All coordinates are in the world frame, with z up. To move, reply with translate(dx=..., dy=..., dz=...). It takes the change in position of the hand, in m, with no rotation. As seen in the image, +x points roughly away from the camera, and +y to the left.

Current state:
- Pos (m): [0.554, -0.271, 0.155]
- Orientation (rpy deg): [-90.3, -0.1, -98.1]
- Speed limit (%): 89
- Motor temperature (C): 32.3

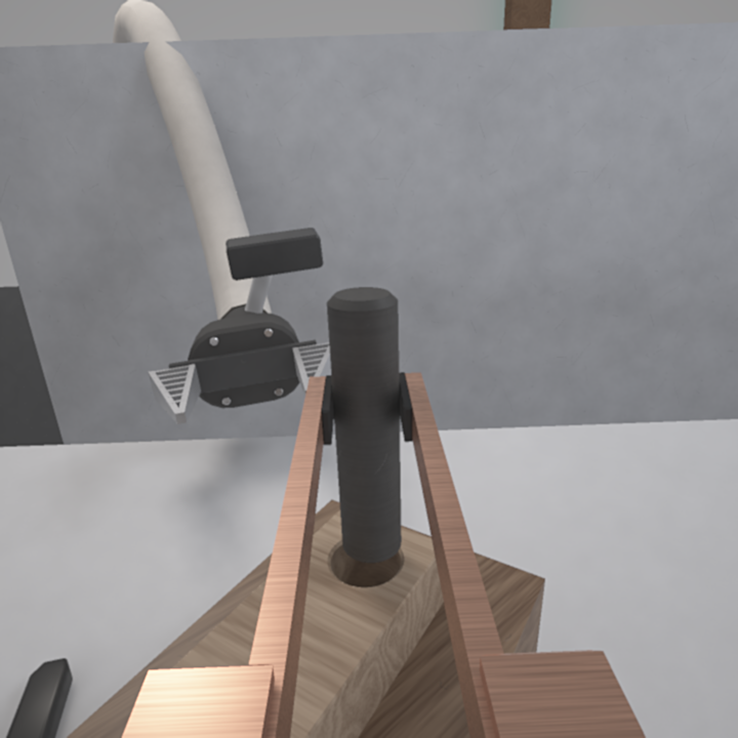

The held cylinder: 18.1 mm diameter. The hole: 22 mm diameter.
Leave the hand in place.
translate(dx=0.000, dy=0.000, dz=0.000)
